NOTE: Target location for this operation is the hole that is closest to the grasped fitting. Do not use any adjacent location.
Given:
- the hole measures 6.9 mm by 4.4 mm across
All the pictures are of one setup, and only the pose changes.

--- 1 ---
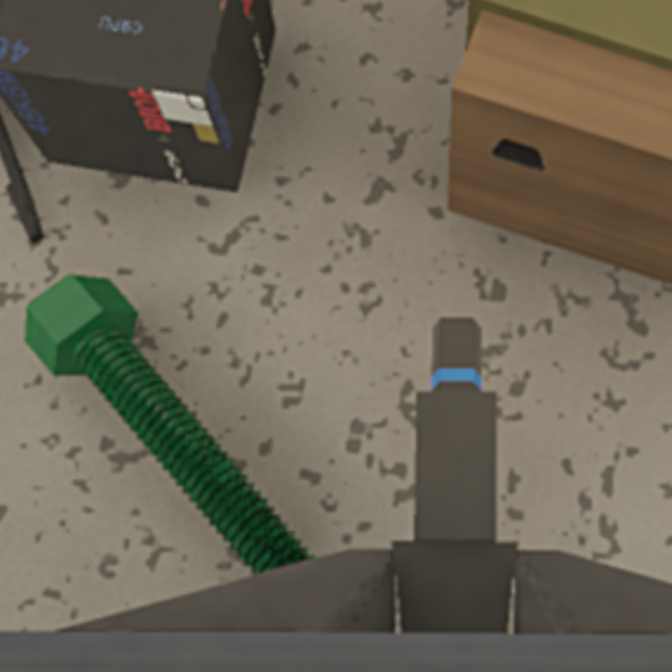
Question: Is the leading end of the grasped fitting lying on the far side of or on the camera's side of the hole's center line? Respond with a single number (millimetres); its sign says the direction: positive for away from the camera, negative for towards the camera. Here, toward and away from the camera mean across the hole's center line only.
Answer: 0

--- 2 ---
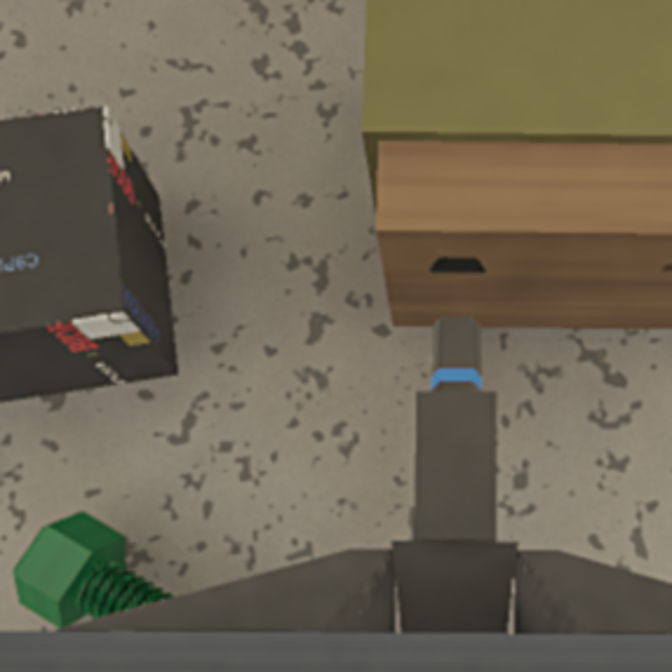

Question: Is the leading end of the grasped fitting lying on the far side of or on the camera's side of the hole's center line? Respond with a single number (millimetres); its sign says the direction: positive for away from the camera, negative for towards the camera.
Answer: 0

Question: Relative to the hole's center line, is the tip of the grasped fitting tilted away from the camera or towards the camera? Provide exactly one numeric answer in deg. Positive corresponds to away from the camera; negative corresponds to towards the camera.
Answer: 0
